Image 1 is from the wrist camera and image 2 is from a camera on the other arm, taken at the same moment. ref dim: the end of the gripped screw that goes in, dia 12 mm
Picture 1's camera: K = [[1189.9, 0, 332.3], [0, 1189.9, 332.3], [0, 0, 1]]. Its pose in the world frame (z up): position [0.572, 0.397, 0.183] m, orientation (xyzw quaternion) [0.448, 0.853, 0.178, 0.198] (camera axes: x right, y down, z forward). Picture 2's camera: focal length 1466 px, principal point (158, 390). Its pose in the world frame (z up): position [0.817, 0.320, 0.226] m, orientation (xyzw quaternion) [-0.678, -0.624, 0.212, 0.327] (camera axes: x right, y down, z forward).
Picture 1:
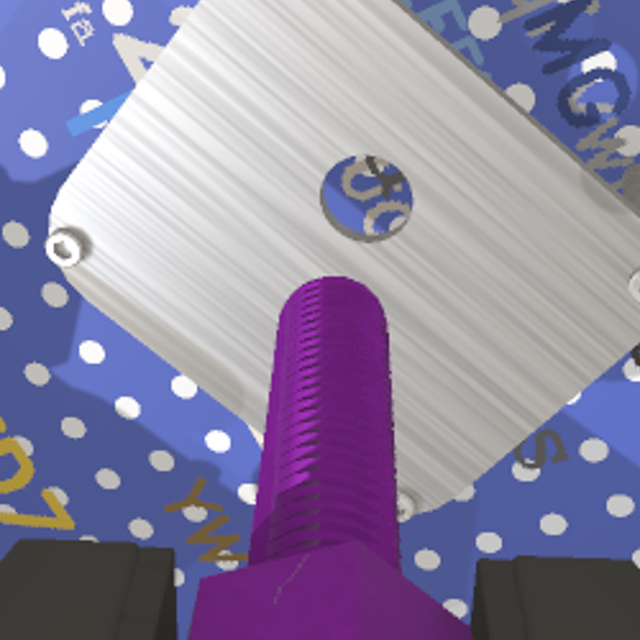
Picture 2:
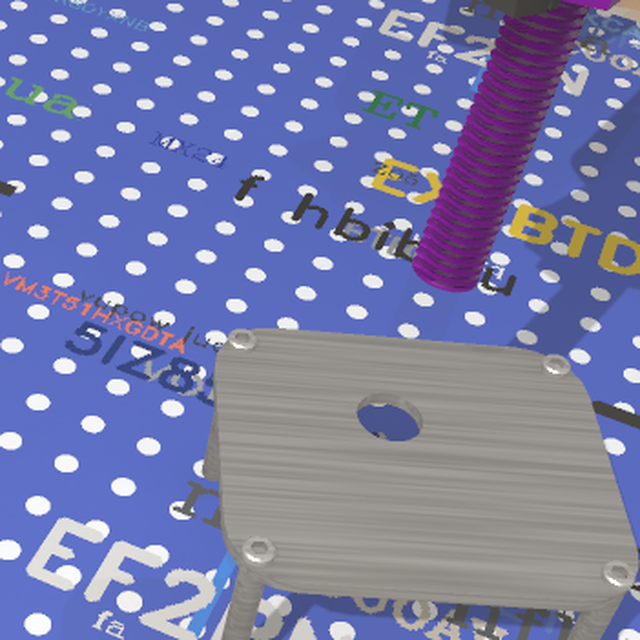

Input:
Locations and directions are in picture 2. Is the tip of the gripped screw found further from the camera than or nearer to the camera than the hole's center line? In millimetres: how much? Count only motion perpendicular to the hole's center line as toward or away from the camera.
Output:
further, 1.4 mm
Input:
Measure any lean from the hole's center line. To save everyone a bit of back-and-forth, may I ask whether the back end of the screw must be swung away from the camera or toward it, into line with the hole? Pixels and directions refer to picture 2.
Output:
Toward
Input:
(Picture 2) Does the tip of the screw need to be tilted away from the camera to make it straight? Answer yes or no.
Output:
yes
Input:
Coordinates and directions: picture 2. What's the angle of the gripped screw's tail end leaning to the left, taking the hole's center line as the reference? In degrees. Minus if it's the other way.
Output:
-3
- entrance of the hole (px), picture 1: (366, 199)
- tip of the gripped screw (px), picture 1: (333, 323)
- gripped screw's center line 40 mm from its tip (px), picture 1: (325, 548)
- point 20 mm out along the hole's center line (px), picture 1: (340, 264)
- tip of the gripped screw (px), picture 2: (443, 274)
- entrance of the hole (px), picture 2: (390, 416)
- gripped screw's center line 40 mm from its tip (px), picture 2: (528, 59)
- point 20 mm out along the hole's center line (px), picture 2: (416, 338)
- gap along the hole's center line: 34.2 mm
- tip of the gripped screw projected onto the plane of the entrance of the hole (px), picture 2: (396, 414)
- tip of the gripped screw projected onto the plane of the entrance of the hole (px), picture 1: (378, 201)
